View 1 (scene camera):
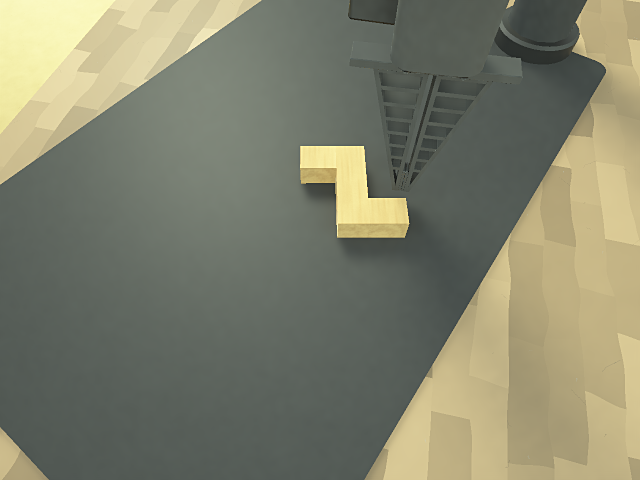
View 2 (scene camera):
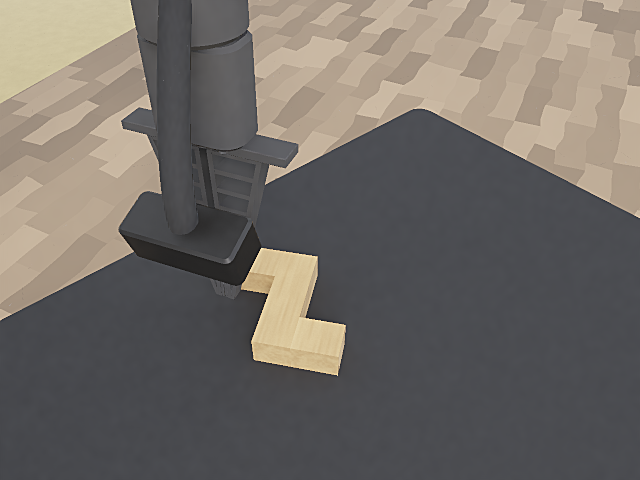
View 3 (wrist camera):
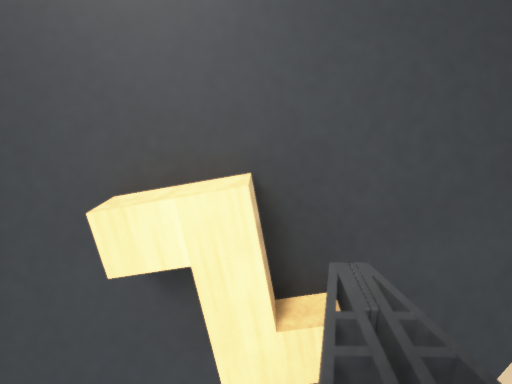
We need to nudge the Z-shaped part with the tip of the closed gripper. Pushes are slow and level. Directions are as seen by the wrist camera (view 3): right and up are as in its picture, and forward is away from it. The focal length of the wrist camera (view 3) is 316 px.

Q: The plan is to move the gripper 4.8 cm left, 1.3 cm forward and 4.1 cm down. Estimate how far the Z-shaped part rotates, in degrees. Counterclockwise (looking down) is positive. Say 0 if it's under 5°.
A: -39

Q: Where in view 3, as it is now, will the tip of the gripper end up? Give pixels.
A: (224, 366)

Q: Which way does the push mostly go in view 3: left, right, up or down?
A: left

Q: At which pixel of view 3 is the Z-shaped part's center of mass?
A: (237, 284)

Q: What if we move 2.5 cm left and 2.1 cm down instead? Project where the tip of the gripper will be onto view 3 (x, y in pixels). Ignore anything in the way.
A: (280, 330)
